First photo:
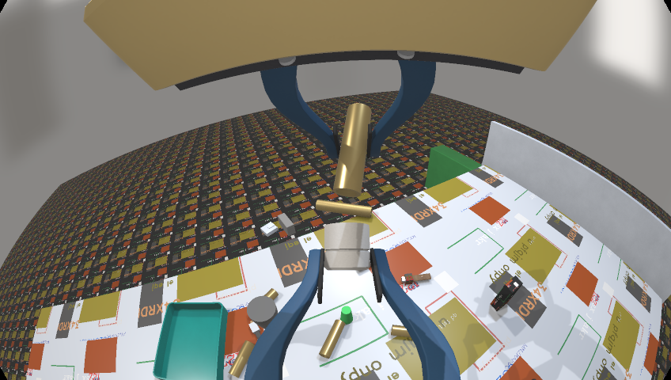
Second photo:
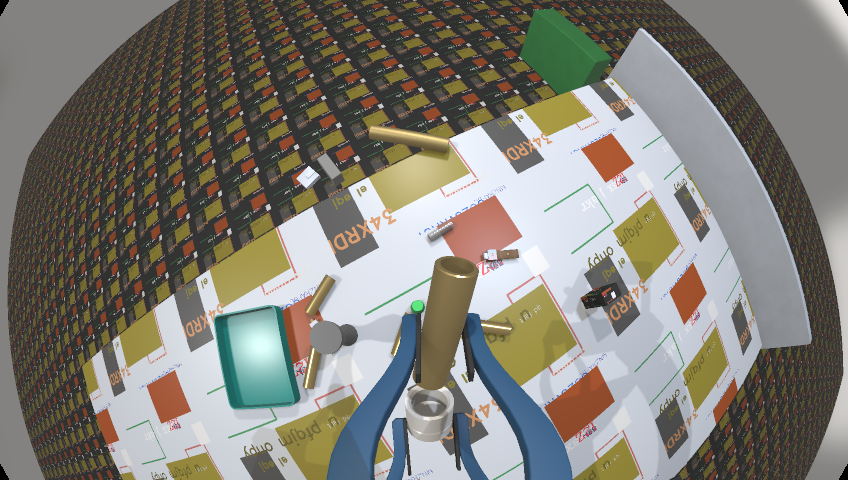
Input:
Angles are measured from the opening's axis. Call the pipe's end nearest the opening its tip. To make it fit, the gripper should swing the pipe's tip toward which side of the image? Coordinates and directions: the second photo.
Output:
Right
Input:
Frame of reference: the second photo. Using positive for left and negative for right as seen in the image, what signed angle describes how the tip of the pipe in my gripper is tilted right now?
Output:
10°
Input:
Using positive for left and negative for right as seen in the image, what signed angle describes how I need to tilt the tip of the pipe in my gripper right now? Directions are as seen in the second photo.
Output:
-10°
